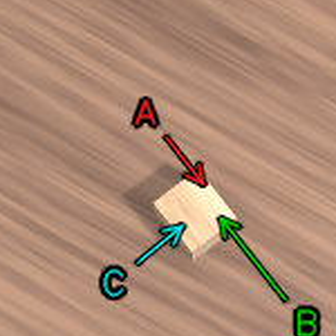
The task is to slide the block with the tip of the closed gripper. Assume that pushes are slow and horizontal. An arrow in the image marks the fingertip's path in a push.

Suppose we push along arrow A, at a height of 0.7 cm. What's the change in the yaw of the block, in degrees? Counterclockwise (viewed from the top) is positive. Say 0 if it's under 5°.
-23

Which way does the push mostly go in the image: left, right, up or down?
down

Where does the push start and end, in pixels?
From [166, 137] to [203, 183]
